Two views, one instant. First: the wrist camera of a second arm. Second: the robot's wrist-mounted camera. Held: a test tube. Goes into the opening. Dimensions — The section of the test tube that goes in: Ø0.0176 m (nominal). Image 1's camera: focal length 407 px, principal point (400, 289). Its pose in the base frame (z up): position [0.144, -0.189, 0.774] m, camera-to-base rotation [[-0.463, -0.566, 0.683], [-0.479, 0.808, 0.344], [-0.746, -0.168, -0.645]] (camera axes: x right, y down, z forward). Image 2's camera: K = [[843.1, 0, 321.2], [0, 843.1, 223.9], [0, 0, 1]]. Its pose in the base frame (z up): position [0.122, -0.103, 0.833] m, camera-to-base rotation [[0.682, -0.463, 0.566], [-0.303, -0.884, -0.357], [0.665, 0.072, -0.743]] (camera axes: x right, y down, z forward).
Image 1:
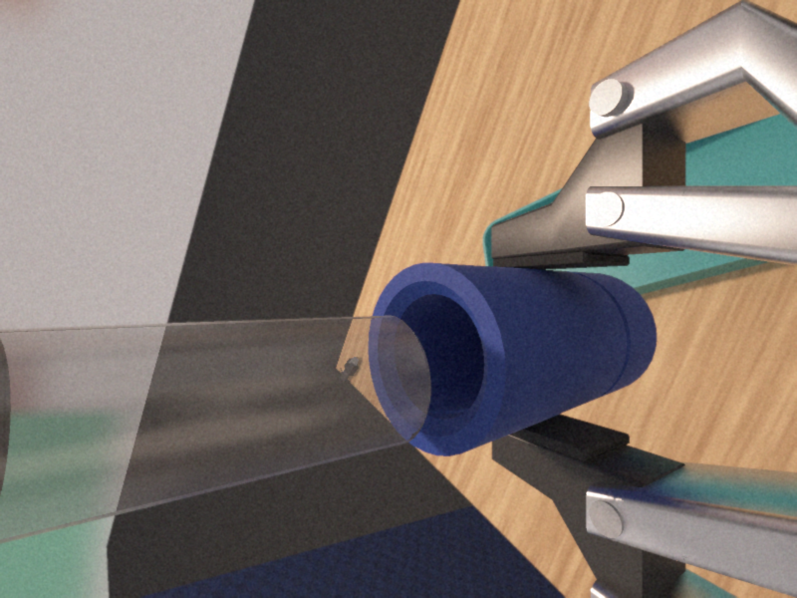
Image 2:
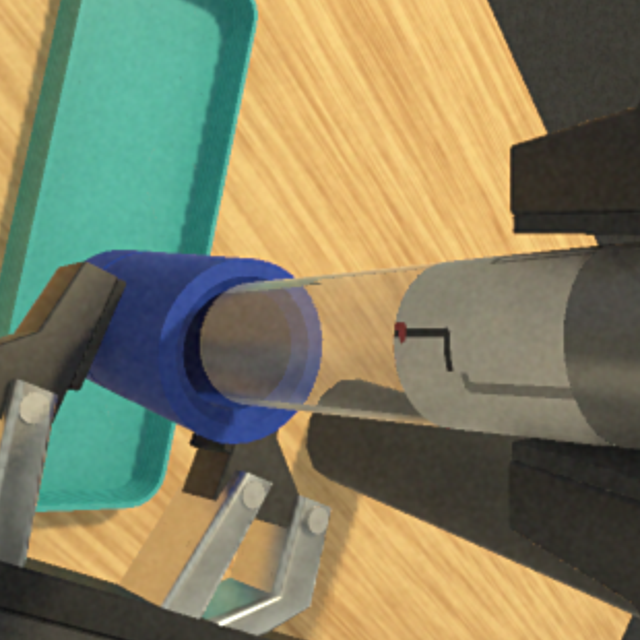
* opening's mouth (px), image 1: (424, 357)
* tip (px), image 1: (396, 377)
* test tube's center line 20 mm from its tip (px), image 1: (249, 397)
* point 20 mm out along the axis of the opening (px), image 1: (301, 376)
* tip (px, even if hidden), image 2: (250, 343)
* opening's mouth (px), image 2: (245, 350)
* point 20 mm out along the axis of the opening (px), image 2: (316, 369)
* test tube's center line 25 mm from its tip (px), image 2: (358, 343)
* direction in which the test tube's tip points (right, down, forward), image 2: [-0.60, 0.11, 0.80]
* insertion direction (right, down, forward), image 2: [-0.55, 0.00, 0.84]
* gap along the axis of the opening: 4.9 mm
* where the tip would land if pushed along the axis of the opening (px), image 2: (234, 339)
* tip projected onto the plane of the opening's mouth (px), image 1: (421, 372)

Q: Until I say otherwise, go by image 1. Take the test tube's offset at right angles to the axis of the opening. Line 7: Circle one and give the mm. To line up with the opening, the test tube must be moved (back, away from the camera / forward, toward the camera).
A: Forward, toward the camera, 1.3 mm

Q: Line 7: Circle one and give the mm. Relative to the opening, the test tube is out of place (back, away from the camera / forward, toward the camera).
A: Back, away from the camera, 1.3 mm

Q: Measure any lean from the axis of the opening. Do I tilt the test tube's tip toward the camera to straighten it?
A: No.

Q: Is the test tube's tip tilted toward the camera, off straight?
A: Yes.

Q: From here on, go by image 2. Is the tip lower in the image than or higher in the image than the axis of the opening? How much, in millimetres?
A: 1.2 mm higher
